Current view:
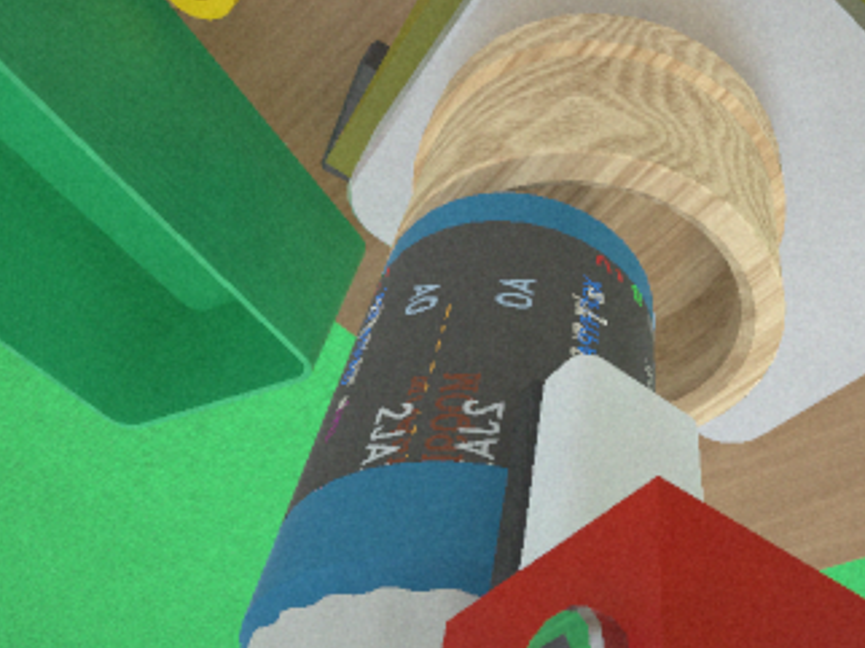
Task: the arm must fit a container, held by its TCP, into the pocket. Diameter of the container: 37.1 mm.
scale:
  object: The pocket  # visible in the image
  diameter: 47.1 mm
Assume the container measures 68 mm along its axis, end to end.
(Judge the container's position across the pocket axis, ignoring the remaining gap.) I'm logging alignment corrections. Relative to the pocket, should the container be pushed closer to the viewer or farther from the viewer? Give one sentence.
It should be pushed farther from the viewer.
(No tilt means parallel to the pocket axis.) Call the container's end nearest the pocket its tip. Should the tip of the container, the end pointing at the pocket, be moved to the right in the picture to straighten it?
Yes
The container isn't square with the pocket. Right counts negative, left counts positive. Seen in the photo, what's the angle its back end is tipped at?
-2°
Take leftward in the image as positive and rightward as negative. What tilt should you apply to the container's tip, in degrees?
-2°
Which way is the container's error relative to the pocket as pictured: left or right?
Left
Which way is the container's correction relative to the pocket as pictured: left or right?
Right
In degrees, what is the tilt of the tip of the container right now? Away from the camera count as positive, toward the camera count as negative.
+5°
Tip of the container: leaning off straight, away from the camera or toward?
Away
